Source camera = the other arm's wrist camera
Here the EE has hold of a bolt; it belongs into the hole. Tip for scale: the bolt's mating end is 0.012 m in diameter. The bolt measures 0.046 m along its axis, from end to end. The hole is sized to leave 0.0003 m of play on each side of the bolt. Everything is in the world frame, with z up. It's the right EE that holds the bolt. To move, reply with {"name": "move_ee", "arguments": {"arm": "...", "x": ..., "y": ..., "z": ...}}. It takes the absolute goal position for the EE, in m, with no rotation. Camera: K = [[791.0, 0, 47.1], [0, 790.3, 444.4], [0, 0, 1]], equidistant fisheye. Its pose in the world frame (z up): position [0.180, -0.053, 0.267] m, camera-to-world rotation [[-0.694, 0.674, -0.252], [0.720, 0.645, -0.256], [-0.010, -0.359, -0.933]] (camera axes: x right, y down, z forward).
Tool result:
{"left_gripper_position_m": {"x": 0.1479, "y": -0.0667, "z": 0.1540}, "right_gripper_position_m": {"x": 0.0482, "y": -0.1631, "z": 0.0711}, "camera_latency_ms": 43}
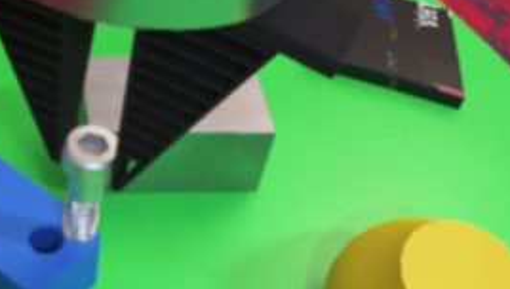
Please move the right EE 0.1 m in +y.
{"name": "move_ee", "arguments": {"arm": "right", "x": 0.0482, "y": -0.0631, "z": 0.0711}}
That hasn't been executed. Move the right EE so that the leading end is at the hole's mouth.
{"name": "move_ee", "arguments": {"arm": "right", "x": 0.0548, "y": -0.1733, "z": 0.0628}}
